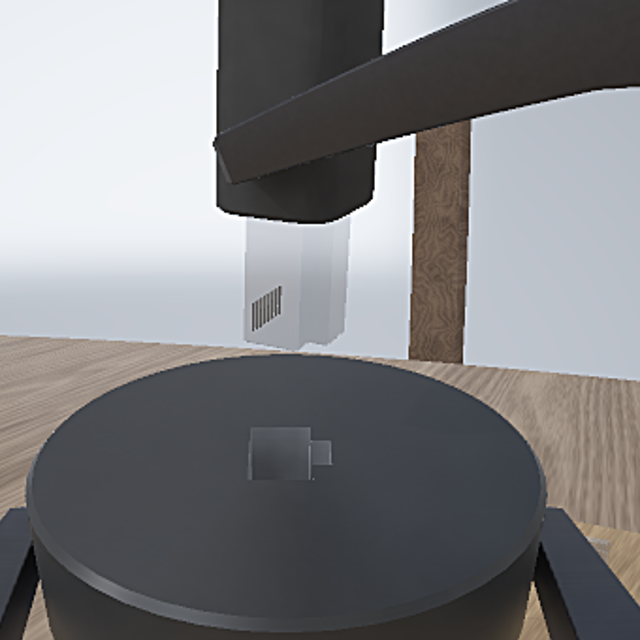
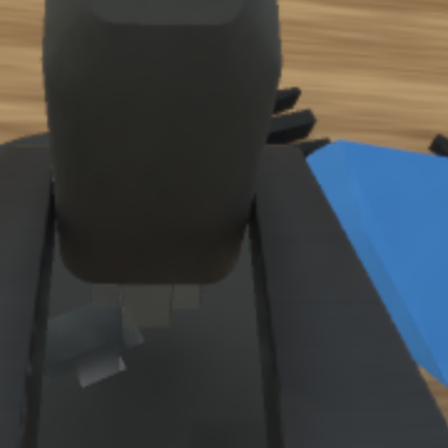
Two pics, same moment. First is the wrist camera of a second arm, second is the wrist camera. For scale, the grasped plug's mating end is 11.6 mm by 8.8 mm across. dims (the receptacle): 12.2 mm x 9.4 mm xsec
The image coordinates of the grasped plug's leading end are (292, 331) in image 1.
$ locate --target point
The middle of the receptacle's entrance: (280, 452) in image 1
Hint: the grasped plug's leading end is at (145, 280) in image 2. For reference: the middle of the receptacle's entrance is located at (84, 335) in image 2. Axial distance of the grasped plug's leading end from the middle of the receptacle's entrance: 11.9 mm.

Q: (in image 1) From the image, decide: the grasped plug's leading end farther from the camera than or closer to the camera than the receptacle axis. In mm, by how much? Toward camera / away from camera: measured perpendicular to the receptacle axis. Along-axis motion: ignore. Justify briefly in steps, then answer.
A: Image 1: tip at (292, 331), receptacle at (280, 452)
Image 2: tip at (145, 280), receptacle at (84, 335)
Let g be the gap along the axis, d the offset away from image 1's camera, and s the offset to the right in image 1
s ≈ 1.3 mm
In image 1 it looks 14.0 mm out along the axis: 0.87 g + 0.49 d = 14.0
In image 2 it looks 7.5 mm across the axis (right is positive): 0.96 d + 0.27 s = 7.5
Solving: g = 11.9 mm, d = 7.4 mm
Answer: 7.4 mm farther
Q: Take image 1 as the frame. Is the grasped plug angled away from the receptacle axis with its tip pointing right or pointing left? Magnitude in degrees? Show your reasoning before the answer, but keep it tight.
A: Tip at (292, 331)
30 mm back along its center line: (301, 70)
If it were straight, that would be at (292, 70)
The difference has a component of 9.1 px right
At about 9.5 px/mm, that's 9.1 / 9.5 = 1.0 mm
Its back end leans asin(1.0 / 30) = 2° that way, so its tip points left
Answer: 2° left
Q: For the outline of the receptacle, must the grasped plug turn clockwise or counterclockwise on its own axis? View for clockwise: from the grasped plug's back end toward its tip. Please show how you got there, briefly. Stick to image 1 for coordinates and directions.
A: Across its tip, its midline runs from (257, 324) to (327, 338)
Matched to the receptacle, that would run from (254, 330) to (329, 332)
So it's rolled about 25° clockwise
Answer: counterclockwise
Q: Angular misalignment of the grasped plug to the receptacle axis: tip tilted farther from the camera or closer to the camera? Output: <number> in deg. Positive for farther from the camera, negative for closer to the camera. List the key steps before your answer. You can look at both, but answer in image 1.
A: If it were straight, the grasped plug would be seen about 68° from end-on
It's seen about 69° from end-on
Its back end leans 69 - 68 = 1° farther from the camera, so its tip points closer to the camera
Answer: -1
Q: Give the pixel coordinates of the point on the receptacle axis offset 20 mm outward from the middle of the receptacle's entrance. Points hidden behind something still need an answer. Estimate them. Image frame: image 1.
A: (279, 286)
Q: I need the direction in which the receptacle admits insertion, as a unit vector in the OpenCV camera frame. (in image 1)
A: [0.00, 0.87, 0.50]
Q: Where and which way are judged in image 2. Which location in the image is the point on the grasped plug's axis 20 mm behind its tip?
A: (151, 197)
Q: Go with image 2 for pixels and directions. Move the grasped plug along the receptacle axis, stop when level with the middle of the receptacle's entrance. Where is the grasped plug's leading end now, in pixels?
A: (146, 321)
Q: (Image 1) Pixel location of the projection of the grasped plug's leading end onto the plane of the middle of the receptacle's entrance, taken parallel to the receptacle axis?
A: (291, 422)
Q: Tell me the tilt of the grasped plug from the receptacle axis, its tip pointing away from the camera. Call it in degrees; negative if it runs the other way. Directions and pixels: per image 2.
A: +1
